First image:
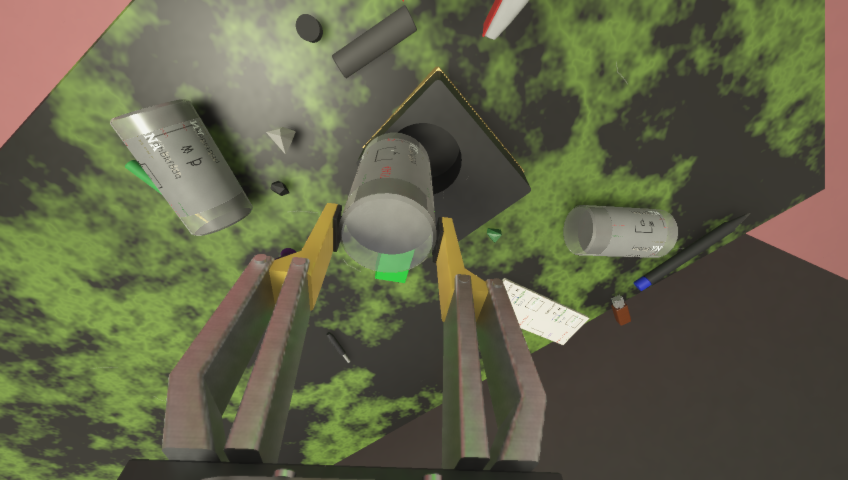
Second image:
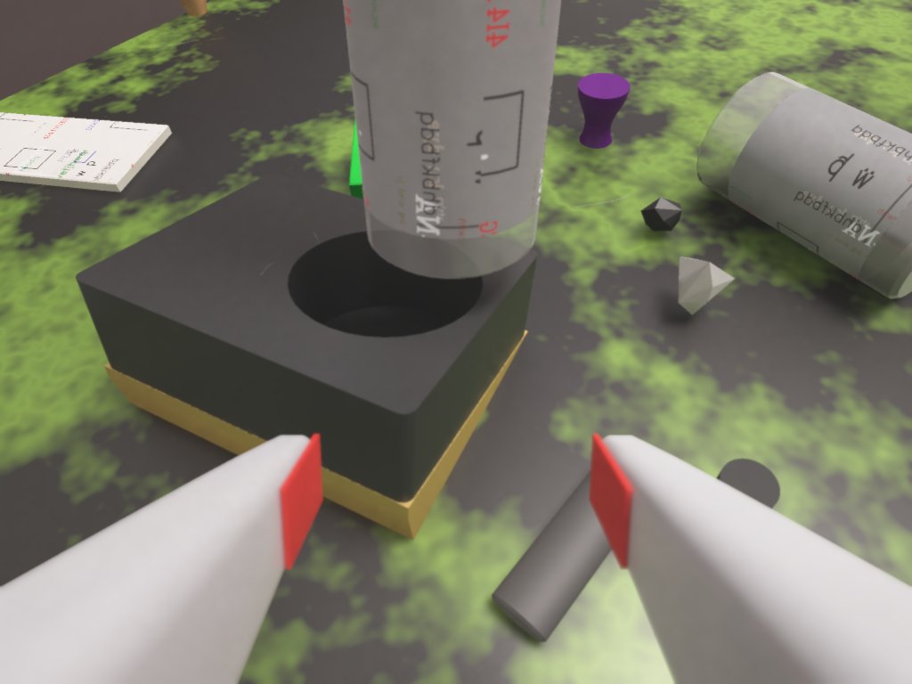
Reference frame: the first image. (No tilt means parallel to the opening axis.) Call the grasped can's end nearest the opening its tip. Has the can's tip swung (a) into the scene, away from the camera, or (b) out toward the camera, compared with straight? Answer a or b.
a

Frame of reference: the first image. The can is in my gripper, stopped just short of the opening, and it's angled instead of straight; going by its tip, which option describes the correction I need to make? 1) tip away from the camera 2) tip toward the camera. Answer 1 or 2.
2

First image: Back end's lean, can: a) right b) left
a

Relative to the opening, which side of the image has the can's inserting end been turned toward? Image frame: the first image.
Left

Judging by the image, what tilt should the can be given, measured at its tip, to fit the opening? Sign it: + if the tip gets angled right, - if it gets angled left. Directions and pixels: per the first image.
3°

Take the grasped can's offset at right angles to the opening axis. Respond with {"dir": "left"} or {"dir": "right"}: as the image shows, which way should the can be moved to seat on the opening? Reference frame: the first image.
{"dir": "right"}
